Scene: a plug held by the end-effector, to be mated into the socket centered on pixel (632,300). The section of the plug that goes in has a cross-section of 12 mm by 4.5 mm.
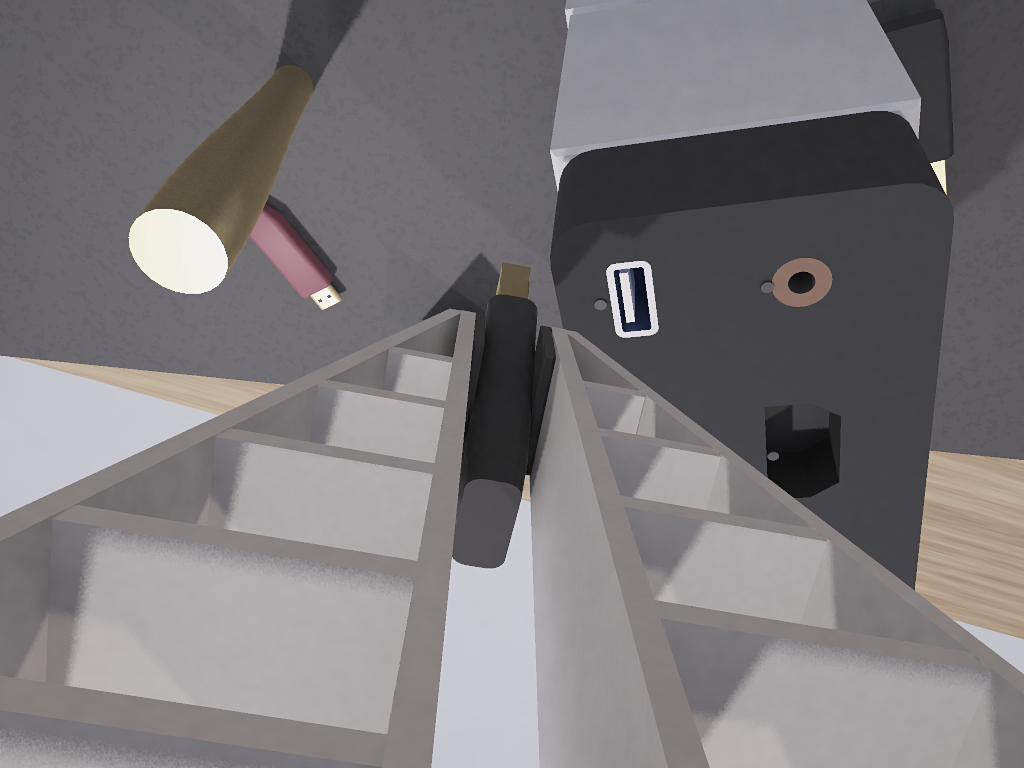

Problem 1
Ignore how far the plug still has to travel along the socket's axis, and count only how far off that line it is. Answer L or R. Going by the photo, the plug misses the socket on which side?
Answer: L
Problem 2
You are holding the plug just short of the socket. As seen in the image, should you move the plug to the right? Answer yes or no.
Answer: Yes
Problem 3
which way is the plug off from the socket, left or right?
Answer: left
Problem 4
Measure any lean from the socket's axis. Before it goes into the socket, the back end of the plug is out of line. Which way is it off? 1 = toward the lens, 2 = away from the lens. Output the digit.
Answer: 1
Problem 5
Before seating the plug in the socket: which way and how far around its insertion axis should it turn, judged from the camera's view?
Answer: counterclockwise 21°
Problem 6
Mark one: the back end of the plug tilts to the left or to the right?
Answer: right
